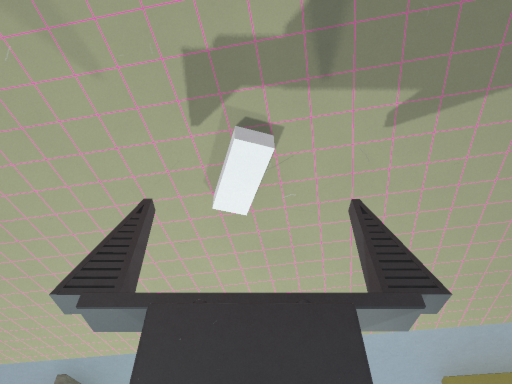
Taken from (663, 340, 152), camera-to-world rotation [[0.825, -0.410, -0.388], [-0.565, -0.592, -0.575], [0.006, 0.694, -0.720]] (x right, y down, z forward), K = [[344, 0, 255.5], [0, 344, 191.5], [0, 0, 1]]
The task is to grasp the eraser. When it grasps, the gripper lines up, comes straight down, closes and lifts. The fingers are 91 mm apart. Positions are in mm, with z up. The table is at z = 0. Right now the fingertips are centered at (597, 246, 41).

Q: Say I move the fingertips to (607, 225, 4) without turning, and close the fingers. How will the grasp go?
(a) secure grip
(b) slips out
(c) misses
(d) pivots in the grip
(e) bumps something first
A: a
